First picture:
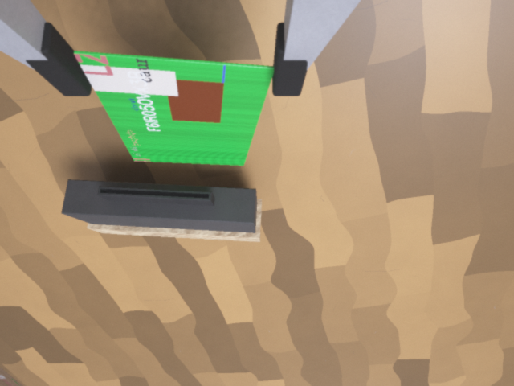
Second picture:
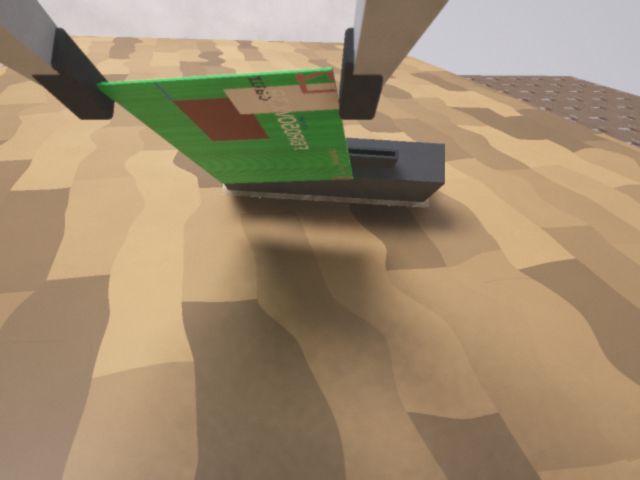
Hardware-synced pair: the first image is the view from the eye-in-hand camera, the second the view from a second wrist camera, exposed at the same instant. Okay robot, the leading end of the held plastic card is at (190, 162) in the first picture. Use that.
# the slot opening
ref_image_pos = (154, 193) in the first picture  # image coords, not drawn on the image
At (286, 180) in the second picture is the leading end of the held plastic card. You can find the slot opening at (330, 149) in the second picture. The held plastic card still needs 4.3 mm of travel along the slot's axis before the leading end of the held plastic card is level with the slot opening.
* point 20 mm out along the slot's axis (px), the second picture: (333, 131)
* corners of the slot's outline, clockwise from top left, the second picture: (265, 143), (395, 151), (395, 156), (265, 148)
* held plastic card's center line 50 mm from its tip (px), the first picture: (184, 118)
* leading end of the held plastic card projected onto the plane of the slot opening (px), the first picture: (191, 165)
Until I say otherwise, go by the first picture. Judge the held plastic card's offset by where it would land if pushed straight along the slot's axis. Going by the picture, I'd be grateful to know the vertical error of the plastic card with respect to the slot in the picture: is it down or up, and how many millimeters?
Up, 14.7 mm
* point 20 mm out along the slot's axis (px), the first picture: (141, 182)
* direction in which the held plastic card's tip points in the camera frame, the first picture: [-0.13, 0.27, 0.96]
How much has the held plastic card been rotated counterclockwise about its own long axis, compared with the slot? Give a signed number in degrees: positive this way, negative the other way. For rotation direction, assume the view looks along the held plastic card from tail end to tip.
3
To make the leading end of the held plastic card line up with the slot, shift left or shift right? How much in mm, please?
left, 18.2 mm
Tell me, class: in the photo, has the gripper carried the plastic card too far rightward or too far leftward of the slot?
It has carried it too far rightward.
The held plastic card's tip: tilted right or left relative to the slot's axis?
left
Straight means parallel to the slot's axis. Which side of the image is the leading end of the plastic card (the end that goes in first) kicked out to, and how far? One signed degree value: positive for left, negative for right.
9°
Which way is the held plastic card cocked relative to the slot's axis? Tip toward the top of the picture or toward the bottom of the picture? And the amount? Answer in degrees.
0 deg
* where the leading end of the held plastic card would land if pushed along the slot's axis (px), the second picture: (286, 183)
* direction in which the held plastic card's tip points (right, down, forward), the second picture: [0.13, 0.15, 0.98]
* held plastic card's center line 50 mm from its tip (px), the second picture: (253, 136)
